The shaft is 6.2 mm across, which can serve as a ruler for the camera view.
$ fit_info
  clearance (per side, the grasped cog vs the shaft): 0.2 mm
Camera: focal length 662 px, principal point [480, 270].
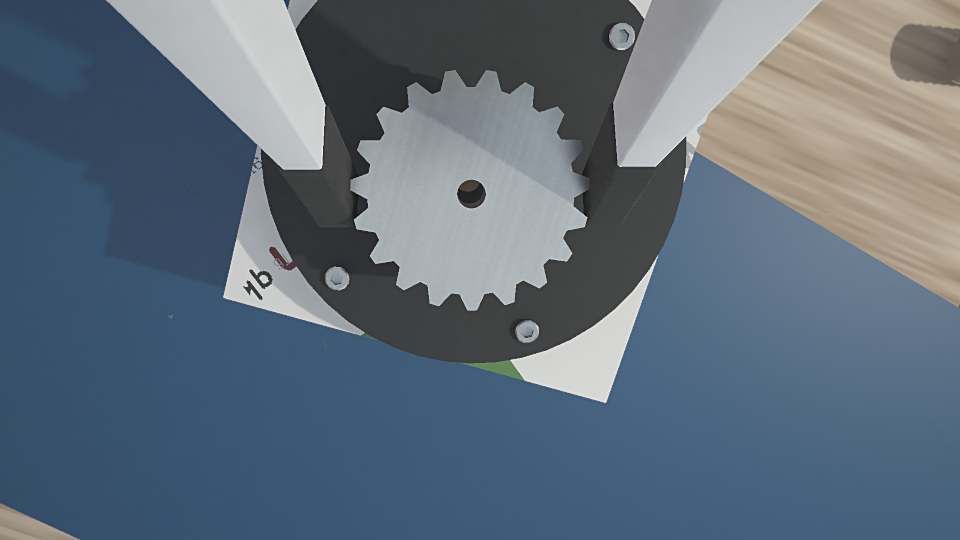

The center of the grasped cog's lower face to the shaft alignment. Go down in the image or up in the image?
Up
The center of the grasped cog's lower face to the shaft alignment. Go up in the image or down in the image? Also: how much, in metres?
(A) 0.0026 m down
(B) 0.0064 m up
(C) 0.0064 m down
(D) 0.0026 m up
D
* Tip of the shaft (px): [467, 178]
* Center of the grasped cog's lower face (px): [469, 190]
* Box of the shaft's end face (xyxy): [455, 166, 480, 191]
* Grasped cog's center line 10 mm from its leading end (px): [471, 193]
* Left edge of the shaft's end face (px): [454, 178]
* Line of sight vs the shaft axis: 4°
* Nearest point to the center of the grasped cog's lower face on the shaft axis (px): [467, 179]
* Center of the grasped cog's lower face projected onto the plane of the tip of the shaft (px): [469, 189]
